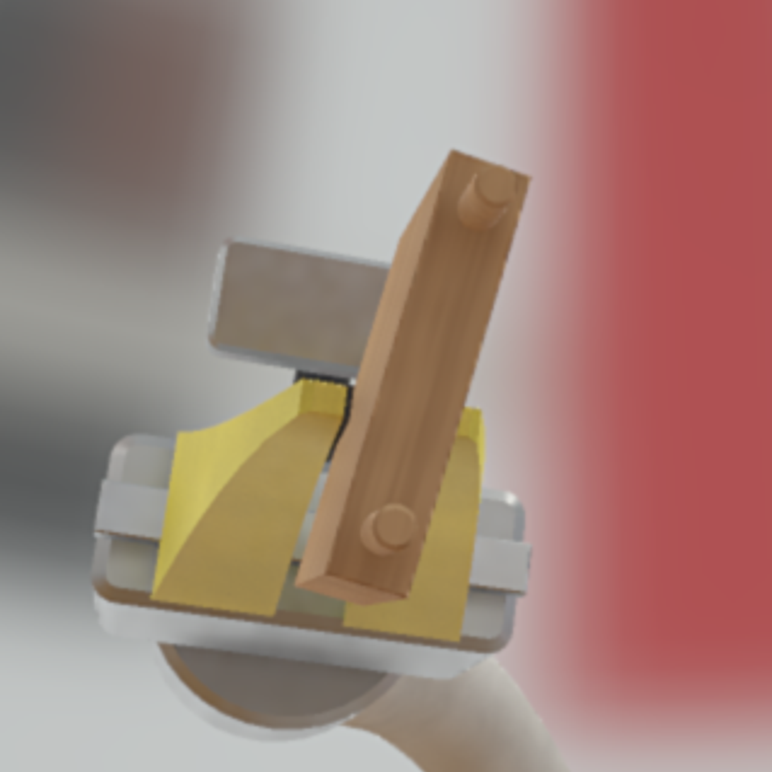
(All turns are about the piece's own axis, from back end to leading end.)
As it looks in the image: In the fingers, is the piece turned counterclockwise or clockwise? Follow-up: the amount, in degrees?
8.3° clockwise

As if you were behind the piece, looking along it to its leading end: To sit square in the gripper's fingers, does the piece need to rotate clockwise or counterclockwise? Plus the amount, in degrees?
8.3° clockwise

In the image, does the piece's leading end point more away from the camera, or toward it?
Toward
